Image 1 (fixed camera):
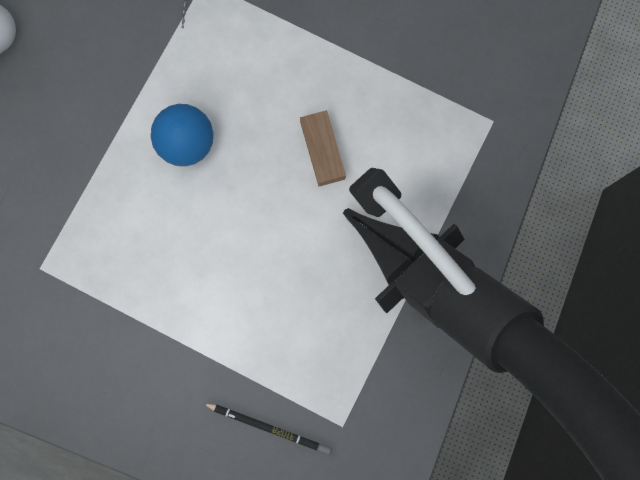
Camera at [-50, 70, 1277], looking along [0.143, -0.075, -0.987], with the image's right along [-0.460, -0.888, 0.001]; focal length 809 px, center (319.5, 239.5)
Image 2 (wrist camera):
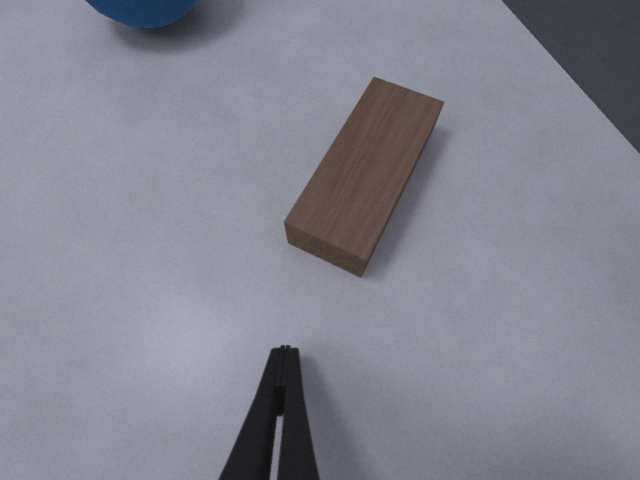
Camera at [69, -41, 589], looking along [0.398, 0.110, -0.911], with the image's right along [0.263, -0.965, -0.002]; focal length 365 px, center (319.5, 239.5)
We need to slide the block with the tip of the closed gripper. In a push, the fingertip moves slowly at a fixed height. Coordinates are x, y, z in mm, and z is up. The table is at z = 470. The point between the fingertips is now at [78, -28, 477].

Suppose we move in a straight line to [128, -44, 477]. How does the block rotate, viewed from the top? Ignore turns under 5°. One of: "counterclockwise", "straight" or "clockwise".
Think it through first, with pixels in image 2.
The push goes from [286, 359] to [374, 225].
In image 2, it goes mostly up.
The center of mass is at [367, 171].
The push's line passes right of the center of mass.
Pushing up, right of the center of mass, turns it counterclockwise.
Answer: counterclockwise

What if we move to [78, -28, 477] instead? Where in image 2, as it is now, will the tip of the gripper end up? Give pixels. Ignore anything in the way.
[286, 359]

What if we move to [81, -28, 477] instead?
[289, 348]
